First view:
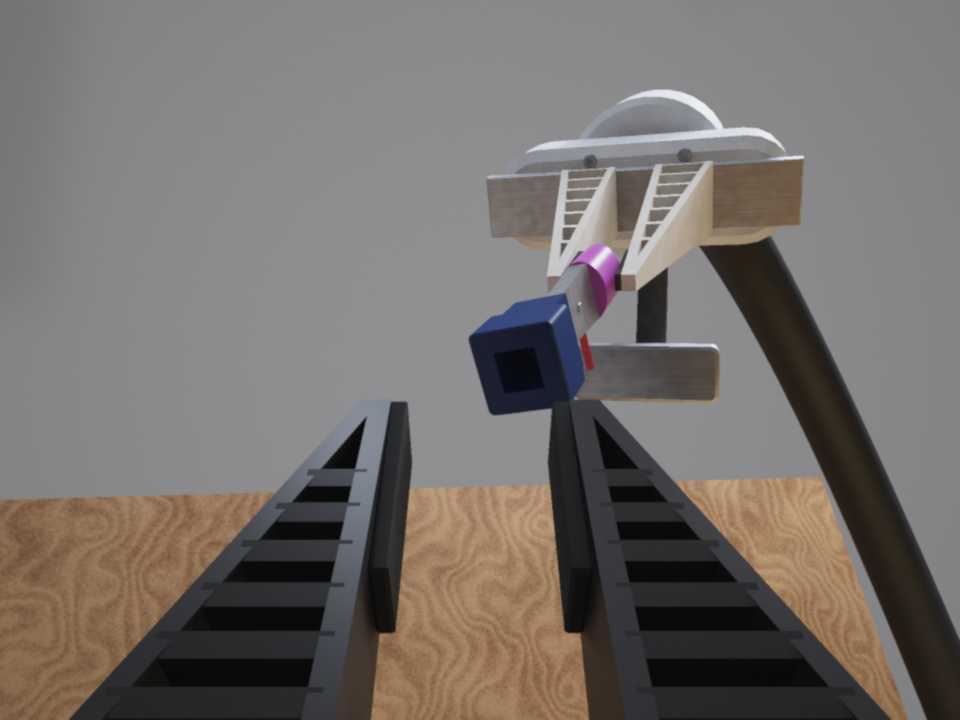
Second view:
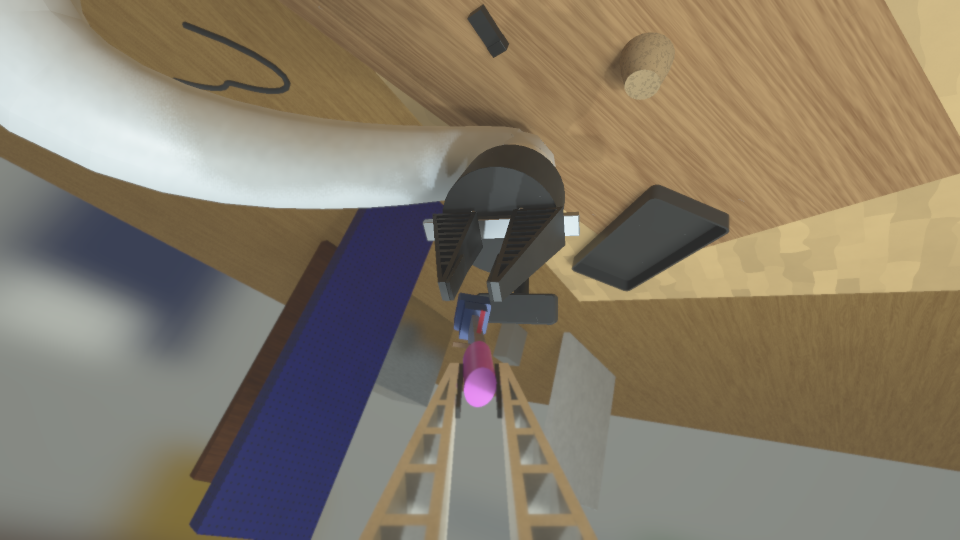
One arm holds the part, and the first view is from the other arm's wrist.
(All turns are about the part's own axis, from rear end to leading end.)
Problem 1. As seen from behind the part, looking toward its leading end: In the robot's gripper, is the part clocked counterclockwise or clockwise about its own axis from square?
clockwise

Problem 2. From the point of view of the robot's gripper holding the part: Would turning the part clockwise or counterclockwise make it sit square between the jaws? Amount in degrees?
counterclockwise, 10.9 degrees
